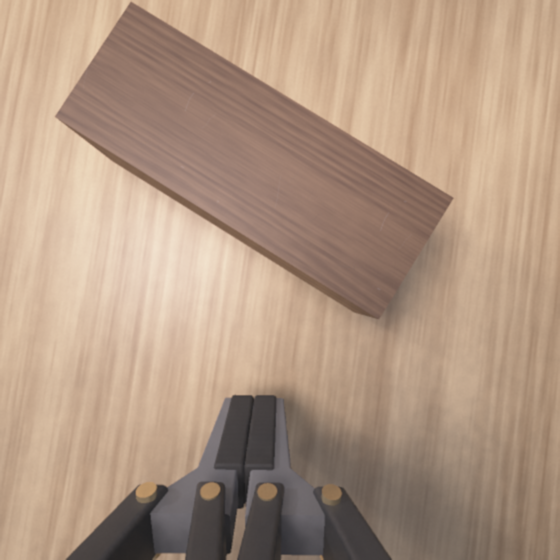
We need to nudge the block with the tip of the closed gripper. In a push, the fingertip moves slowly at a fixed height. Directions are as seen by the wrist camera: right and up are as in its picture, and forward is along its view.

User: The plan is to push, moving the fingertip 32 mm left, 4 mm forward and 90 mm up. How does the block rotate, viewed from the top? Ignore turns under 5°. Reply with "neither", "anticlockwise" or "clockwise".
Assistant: clockwise

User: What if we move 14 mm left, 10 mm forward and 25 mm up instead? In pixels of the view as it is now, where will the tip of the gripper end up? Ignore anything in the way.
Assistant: (220, 339)
